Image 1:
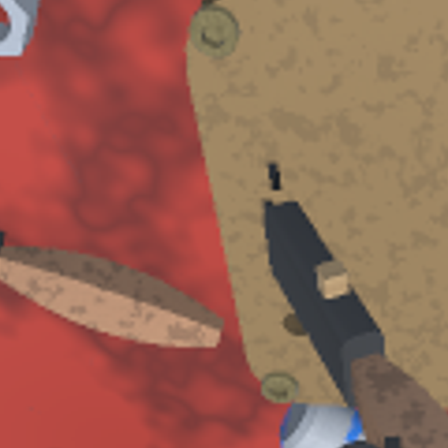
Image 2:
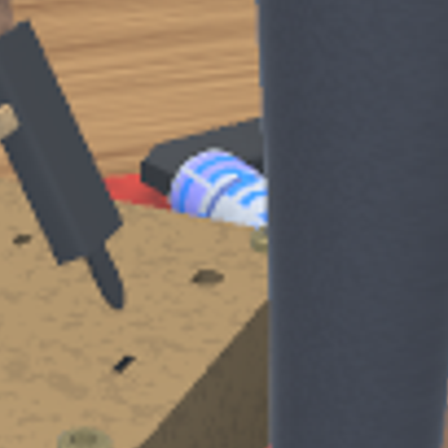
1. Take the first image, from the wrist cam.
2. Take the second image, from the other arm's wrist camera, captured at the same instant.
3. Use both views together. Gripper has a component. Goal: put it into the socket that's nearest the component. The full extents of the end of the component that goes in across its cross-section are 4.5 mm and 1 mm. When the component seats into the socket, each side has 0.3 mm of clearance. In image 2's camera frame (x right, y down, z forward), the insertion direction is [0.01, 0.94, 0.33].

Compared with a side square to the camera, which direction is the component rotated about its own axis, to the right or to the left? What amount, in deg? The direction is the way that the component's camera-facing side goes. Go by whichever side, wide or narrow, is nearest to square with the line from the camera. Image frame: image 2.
Can't tell exactly from this view: somewhere between 72 deg left and 12 deg left. A closer look or another angle would help.
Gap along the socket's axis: 8.9 mm
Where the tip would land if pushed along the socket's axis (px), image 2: (120, 367)
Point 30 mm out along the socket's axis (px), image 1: (241, 301)
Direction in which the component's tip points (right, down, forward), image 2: [0.42, 0.90, 0.08]
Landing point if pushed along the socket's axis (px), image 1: (273, 170)
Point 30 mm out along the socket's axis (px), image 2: (127, 160)

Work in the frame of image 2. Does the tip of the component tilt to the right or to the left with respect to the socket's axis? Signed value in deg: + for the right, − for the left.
25

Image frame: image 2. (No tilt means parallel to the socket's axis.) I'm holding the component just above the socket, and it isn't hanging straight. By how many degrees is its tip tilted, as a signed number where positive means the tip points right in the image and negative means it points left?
25°

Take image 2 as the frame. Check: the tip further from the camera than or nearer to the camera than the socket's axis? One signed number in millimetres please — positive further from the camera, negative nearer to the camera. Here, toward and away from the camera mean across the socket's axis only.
-1.1
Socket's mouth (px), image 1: (274, 176)
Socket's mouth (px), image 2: (123, 364)
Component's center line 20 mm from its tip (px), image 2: (59, 174)

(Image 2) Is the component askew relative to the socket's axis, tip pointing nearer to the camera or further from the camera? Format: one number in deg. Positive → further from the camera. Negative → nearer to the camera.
-12
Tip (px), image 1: (264, 204)

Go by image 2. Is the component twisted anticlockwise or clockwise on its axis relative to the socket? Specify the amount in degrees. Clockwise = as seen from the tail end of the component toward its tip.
Can't tell exactly from this view: probably between 18 deg clockwise and 14 deg anticlockwise. I'd look again from closer, or from another side.
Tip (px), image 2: (121, 308)
